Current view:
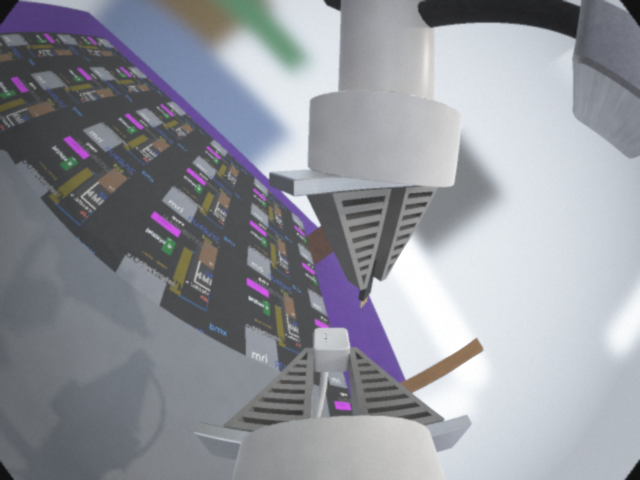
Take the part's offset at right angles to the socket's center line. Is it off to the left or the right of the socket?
right

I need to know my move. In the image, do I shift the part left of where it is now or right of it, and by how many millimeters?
Left of it, 20.8 mm

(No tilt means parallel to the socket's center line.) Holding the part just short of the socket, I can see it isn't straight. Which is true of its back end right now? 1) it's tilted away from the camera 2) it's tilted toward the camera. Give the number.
2

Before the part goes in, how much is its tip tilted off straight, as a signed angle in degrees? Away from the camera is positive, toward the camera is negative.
+10°

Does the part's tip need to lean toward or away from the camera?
It needs to lean toward the camera.

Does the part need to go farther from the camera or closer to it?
Closer to the camera, by 25.7 mm.

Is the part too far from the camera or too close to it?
Too far from the camera, by 25.7 mm.

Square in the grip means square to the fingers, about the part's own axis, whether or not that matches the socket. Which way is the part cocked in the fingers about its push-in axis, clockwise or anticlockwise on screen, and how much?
anticlockwise, 23°

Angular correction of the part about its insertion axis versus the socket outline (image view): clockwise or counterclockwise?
counterclockwise
